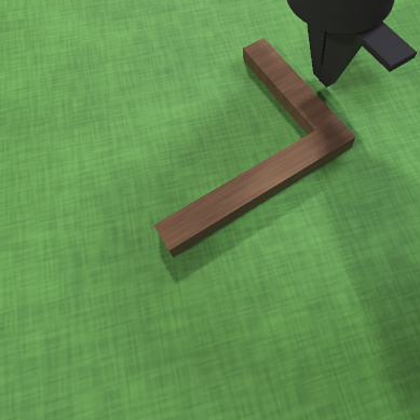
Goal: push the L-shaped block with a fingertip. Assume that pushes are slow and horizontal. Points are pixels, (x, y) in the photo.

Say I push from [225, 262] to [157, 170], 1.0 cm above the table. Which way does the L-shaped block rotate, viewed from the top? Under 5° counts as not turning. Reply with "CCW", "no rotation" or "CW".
CW
